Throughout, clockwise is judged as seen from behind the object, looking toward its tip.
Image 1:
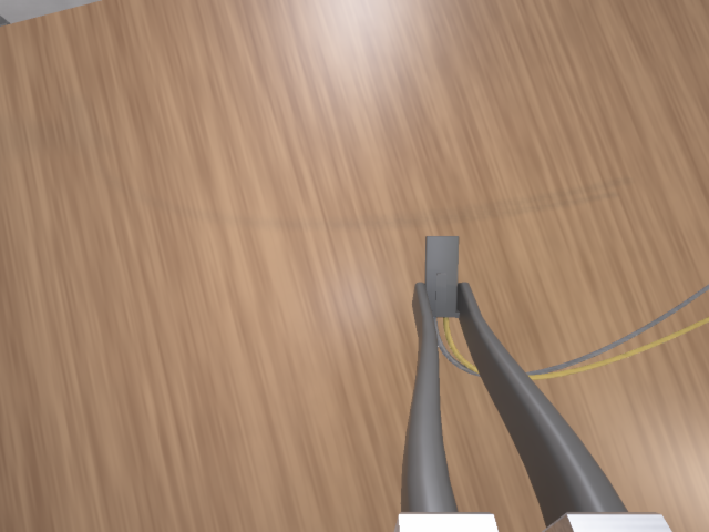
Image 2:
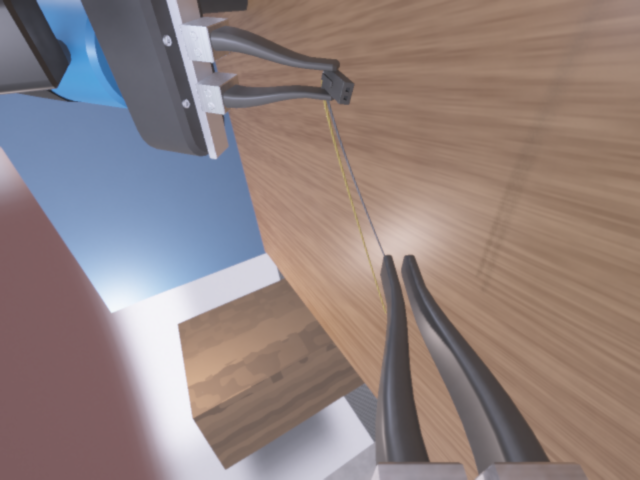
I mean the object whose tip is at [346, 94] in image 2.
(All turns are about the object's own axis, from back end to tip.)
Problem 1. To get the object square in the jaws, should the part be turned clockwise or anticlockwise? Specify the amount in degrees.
clockwise, 11°
